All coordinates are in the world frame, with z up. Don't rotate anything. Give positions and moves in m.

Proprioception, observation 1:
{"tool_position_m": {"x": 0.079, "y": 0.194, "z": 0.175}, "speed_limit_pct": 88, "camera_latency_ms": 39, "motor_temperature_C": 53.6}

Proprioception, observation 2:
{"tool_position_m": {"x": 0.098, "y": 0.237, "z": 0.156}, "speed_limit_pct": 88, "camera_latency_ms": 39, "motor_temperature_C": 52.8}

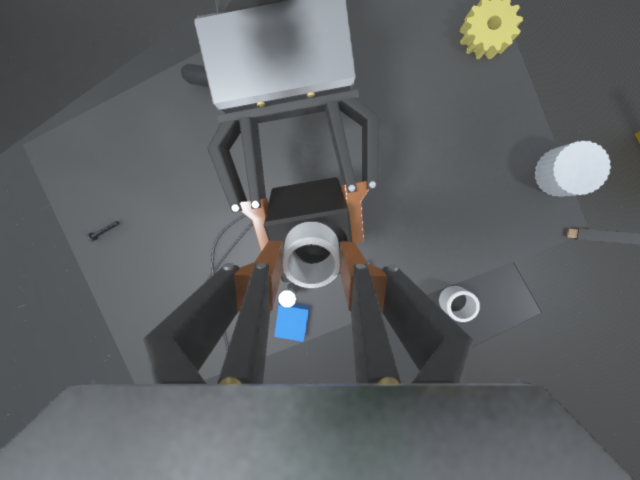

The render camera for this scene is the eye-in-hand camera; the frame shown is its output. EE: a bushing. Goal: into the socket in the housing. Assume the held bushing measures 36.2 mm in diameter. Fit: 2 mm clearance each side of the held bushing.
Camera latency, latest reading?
39 ms

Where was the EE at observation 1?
{"x": 0.079, "y": 0.194, "z": 0.175}

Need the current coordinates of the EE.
{"x": 0.098, "y": 0.237, "z": 0.156}
